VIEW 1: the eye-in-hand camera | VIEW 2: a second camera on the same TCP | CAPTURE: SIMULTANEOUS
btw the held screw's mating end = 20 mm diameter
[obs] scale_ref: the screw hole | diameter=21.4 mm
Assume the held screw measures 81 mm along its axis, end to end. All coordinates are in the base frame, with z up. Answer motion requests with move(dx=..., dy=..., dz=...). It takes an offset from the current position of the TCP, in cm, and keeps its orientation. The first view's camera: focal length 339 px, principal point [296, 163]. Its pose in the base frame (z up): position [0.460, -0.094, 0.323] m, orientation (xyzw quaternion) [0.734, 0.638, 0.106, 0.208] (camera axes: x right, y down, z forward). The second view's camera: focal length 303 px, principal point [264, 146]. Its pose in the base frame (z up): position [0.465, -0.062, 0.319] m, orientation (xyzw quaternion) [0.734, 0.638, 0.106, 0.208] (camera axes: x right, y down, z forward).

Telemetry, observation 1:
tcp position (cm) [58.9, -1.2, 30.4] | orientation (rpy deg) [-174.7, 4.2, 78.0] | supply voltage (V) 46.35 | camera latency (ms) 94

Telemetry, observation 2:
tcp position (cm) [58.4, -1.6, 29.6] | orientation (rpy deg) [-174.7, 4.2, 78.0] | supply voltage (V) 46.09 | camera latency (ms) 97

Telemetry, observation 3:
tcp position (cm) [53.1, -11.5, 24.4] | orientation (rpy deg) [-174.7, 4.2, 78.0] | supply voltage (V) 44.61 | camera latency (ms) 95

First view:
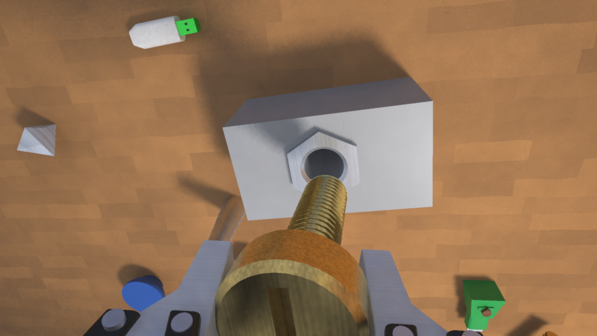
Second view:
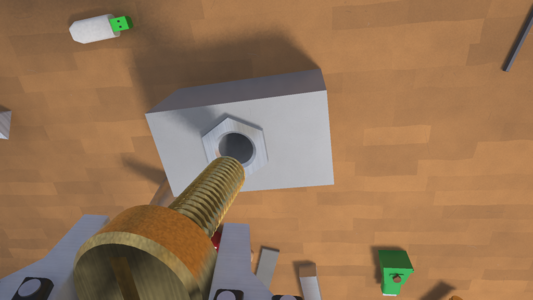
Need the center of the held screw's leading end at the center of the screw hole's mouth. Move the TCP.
move(dx=0.2, dy=-0.2, dz=-2.9)
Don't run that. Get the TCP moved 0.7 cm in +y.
move(dx=0.0, dy=0.7, dz=0.0)
